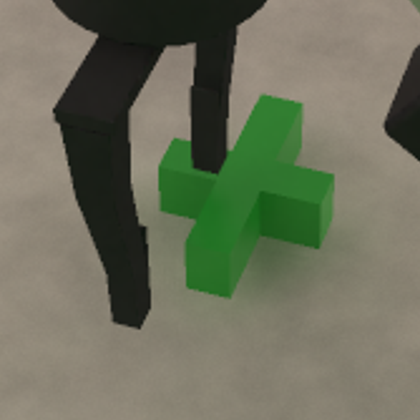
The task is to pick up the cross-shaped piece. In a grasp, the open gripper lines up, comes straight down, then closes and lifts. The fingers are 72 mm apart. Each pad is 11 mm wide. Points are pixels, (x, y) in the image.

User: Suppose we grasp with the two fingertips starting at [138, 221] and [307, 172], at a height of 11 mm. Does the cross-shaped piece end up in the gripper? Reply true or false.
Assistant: true
